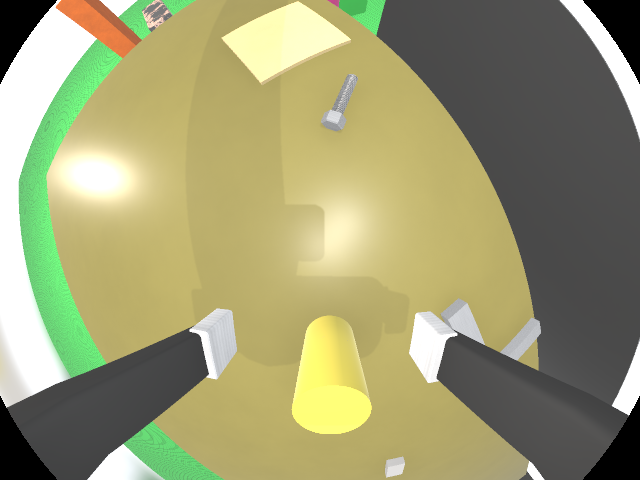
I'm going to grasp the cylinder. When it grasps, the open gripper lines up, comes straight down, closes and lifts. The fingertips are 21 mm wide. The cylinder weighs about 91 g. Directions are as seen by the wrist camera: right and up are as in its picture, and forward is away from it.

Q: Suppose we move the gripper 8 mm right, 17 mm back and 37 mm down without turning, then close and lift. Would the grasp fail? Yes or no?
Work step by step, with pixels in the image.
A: Open fingertips: [248, 409] and [426, 406]
Their height above the table: 88 mm
Way in: clear.
Between the pads: nothing. They close 3 mm short of it.
Answer: Yes

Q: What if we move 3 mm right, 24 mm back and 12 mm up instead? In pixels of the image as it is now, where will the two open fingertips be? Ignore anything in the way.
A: [218, 329] and [445, 330]

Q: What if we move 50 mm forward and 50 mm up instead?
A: [258, 234] and [387, 235]
